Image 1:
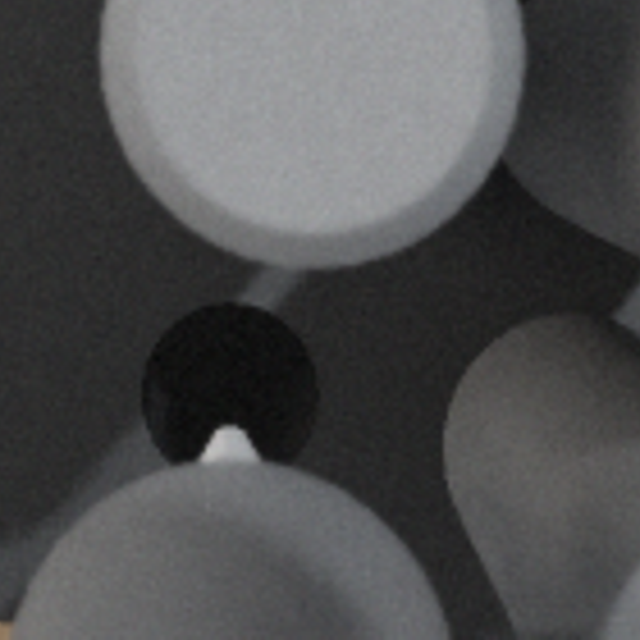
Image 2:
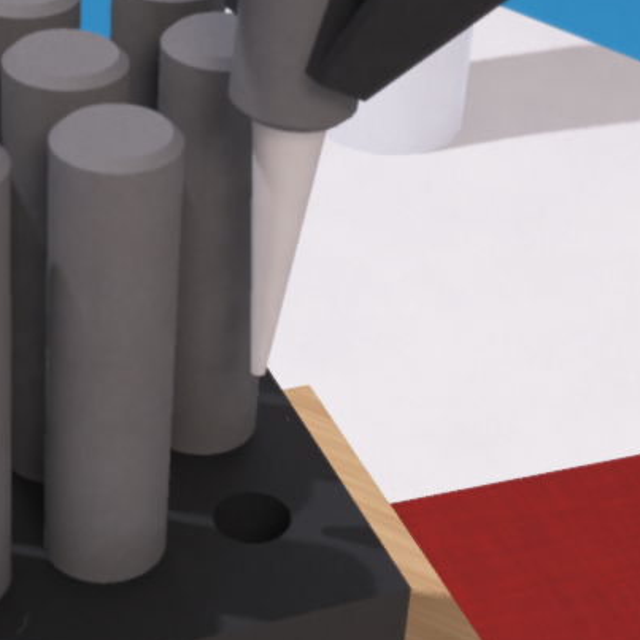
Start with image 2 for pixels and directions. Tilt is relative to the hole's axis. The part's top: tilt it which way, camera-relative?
Toward the camera.
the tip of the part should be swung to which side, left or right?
right
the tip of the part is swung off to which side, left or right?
left
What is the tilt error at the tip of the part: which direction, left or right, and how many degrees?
Left, 3°
